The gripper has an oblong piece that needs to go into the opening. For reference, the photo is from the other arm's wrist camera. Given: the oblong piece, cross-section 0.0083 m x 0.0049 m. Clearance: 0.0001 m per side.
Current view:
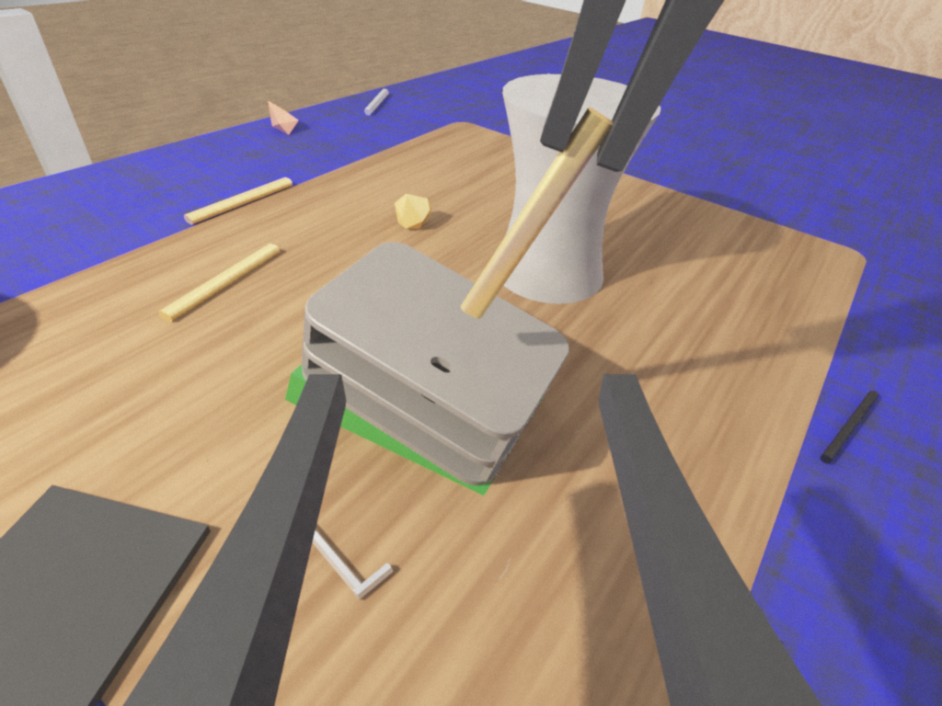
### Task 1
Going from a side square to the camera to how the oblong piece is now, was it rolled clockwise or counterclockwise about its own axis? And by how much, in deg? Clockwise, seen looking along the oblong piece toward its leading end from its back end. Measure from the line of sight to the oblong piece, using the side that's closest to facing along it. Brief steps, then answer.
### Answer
Across its leading end, its midline runs from (461, 305) to (481, 316)
Square to the camera, that would run from (461, 304) to (481, 318)
So it's rolled about 10° counterclockwise
=> counterclockwise, 10 degrees
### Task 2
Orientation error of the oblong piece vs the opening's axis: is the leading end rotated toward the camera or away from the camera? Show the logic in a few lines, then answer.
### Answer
If it were straight, the oblong piece would be seen about 49° from end-on
It's seen about 56° from end-on
Its back end leans 56 - 49 = 7° away from the camera, so its leading end points toward the camera
=> toward
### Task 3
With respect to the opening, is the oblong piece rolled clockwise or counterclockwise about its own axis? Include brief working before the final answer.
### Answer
Across its leading end, its midline runs from (461, 305) to (481, 316)
Matched to the opening, that would run from (462, 304) to (480, 318)
So it's rolled about 17° counterclockwise
=> counterclockwise
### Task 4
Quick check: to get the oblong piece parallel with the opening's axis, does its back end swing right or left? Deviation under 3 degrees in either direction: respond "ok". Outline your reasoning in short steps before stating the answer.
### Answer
Leading end at (471, 311)
50 mm back along its center line: (551, 190)
If it were straight, that would be at (517, 183)
The difference has a component of 35.1 px right
At about 3.54 px/mm, that's 35.1 / 3.54 = 9.9 mm
Its back end leans asin(9.9 / 50) = 11° that way, so its leading end points left
=> left
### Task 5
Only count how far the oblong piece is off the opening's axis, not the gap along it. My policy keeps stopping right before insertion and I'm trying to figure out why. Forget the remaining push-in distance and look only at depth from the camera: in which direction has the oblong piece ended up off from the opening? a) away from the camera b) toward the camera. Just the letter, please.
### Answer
a
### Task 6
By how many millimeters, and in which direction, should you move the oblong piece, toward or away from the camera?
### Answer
13.5 mm toward the camera
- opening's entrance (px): (441, 364)
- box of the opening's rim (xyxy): [430, 356, 453, 372]
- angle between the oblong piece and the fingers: 13 degrees
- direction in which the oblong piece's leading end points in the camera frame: [-0.46, 0.64, 0.61]
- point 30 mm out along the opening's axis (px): (462, 302)
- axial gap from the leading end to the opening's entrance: 15.7 mm
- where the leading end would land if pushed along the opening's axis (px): (460, 342)
